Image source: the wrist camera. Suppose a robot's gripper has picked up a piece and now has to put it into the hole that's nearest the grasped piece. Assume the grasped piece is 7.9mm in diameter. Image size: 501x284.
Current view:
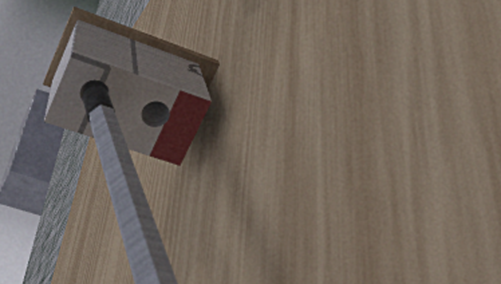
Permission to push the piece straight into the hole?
Not yet. Swing the piece's tail end 9° left, pivoting on its leading end. Shift the piece 1 mm farther from the camera. Then slide it straight in.

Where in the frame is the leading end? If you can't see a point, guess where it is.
(95, 96)

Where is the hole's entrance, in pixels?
(94, 93)

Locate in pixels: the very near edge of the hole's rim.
(95, 80)

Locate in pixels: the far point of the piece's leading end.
(94, 105)

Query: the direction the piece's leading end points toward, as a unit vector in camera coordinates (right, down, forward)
[-0.27, -0.32, 0.91]

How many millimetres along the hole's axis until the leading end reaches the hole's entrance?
3 mm

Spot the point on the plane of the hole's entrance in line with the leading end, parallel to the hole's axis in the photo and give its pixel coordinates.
(95, 91)

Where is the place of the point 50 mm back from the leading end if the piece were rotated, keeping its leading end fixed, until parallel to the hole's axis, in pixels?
(90, 194)

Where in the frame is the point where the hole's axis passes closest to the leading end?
(94, 98)
